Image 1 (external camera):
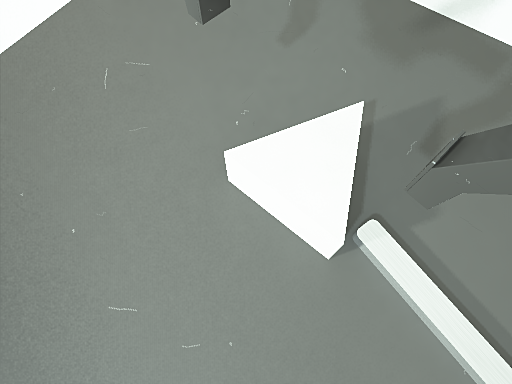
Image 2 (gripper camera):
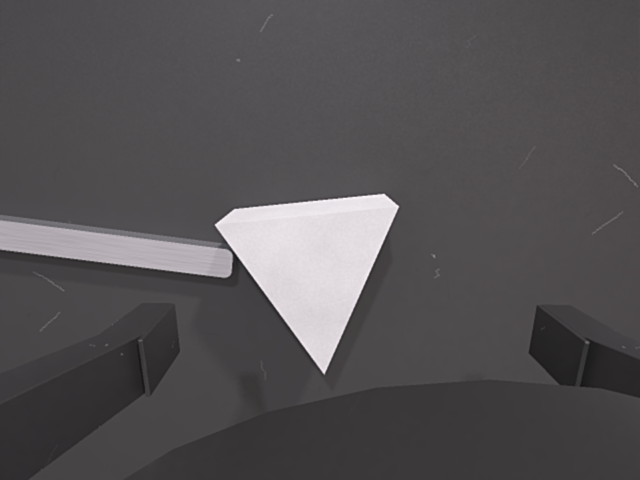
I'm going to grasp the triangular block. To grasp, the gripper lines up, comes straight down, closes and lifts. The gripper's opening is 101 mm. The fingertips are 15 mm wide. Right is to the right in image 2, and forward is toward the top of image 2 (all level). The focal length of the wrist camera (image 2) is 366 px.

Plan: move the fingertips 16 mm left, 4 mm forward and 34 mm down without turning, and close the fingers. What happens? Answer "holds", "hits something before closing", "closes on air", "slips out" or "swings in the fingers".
closes on air

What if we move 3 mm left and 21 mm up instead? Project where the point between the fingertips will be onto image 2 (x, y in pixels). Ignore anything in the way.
[347, 373]

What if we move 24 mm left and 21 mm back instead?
[274, 391]

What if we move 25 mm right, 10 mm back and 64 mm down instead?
[396, 279]

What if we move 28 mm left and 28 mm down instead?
[270, 290]

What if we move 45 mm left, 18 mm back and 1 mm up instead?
[201, 386]

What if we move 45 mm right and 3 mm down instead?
[507, 323]

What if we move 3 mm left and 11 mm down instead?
[343, 310]

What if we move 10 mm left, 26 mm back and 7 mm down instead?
[321, 392]
